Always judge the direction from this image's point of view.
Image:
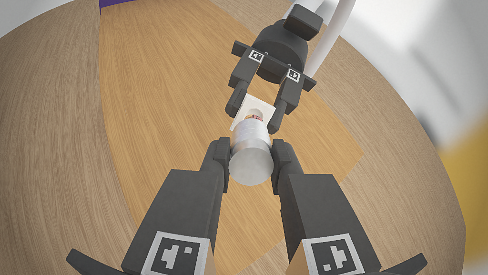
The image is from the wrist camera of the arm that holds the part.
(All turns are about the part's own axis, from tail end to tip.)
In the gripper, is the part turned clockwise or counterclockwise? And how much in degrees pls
25° clockwise
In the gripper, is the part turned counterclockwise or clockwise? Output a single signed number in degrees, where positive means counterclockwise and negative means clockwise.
-25
